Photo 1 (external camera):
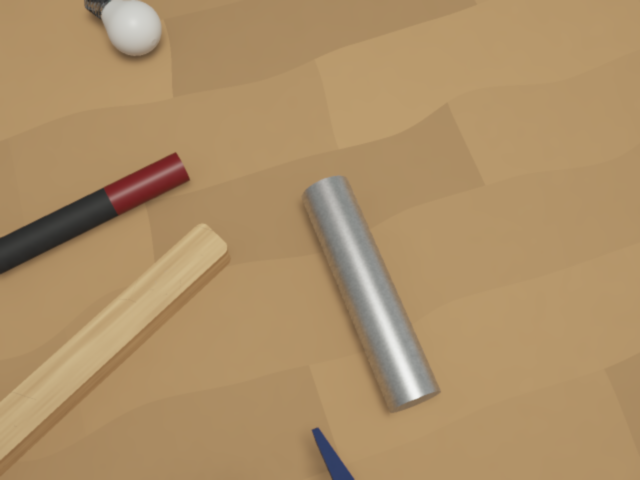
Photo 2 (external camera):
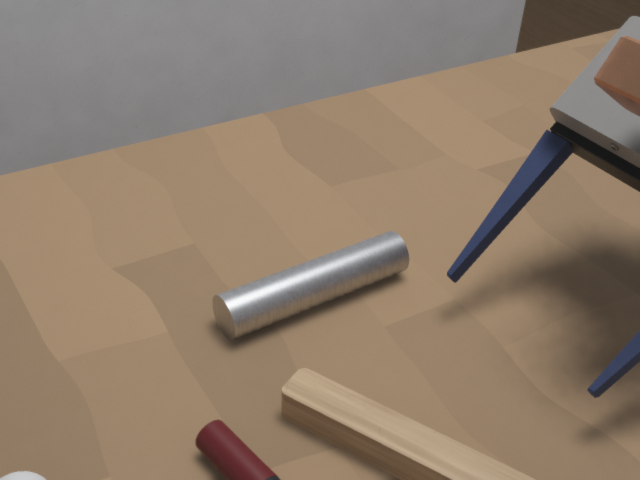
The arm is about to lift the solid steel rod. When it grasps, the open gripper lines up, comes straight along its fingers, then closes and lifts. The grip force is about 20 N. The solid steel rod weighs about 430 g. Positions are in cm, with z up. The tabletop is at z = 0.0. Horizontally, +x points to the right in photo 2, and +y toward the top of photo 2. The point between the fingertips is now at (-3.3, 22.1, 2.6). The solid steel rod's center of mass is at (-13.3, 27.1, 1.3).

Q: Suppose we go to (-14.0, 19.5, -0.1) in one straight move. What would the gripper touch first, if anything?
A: The hammer
